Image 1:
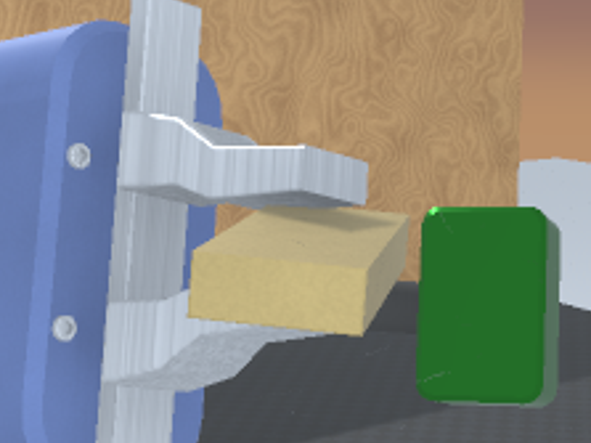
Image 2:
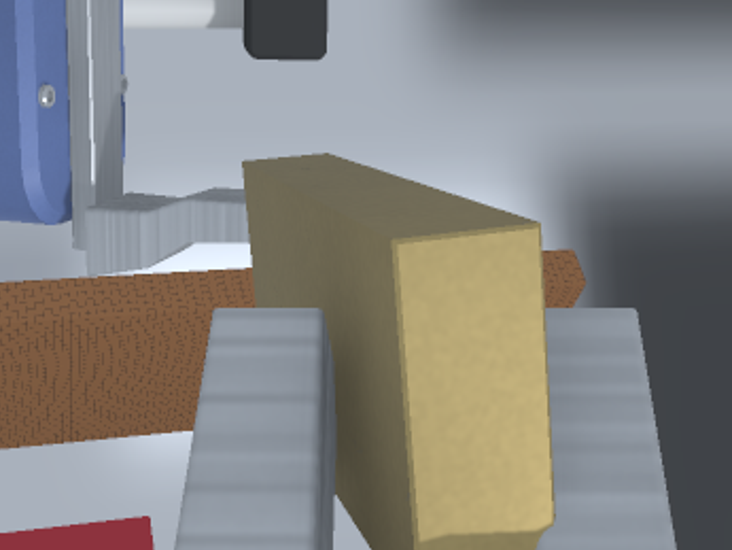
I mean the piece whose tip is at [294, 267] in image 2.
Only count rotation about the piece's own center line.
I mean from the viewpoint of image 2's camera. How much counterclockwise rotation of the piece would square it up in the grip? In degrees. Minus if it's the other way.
-4

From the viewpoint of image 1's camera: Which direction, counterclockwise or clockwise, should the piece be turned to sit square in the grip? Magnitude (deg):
counterclockwise, 4°
